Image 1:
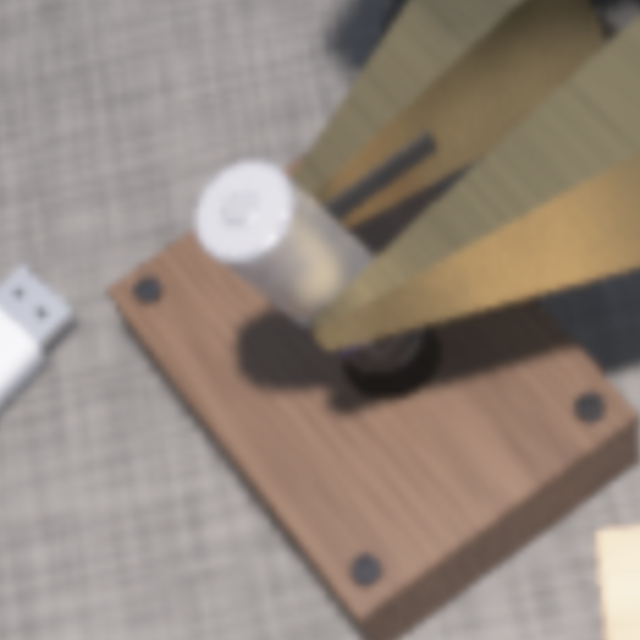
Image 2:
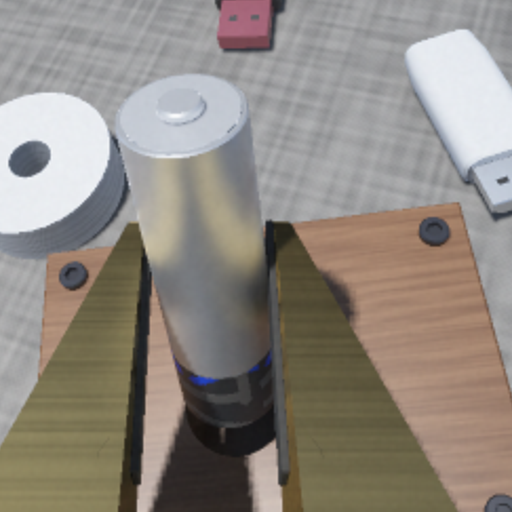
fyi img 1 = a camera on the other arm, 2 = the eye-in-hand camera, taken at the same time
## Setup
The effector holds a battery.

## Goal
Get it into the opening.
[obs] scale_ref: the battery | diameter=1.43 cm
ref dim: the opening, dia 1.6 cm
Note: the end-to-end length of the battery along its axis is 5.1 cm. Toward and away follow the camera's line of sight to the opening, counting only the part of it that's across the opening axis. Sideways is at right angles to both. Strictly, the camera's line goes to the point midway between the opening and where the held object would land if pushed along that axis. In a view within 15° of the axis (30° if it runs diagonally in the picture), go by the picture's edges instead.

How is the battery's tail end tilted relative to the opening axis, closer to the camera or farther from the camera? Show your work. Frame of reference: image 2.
Tip at (230, 383)
50 mm back along its center line: (180, 110)
If it were straight, that would be at (151, 218)
The difference has a component of 95.5 px farther from the camera
At about 8.26 px/mm, that's 95.5 / 8.26 = 11.6 mm
Its tail end leans asin(11.6 / 50) = 13° that way, so its tip points closer to the camera
Final answer: Farther
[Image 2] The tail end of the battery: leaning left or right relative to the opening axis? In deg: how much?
Right, 9°
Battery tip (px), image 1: (382, 328)
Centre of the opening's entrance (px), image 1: (391, 355)
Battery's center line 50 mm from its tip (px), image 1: (242, 209)
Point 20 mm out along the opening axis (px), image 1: (375, 298)
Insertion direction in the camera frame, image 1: [0.01, 0.36, 0.93]
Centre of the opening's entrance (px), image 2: (236, 401)
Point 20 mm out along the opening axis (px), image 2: (214, 358)
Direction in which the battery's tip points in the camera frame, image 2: [0.12, 0.78, 0.62]
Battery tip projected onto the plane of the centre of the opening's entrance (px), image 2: (239, 401)
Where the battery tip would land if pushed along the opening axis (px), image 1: (389, 353)
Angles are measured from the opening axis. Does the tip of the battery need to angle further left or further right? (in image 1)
Further left
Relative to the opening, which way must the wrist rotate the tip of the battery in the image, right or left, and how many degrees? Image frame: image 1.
Left, 16 degrees
